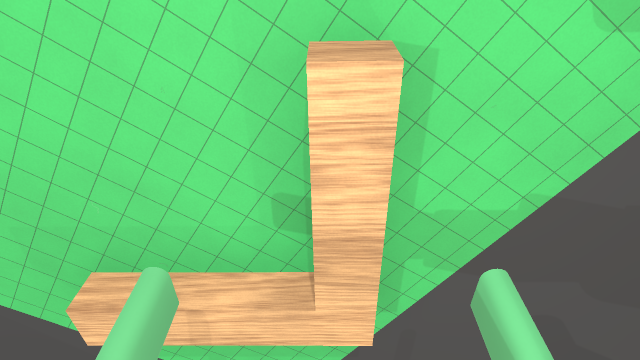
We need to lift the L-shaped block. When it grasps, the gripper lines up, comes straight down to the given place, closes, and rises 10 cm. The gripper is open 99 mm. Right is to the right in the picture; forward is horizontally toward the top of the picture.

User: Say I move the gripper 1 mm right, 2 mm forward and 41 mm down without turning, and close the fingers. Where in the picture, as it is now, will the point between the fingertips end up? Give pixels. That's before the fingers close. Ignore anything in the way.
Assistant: (327, 208)

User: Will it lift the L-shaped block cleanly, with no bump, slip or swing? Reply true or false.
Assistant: true

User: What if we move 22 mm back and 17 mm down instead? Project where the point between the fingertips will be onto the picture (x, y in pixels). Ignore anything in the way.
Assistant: (323, 291)

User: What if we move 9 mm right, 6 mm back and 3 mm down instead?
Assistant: (350, 294)
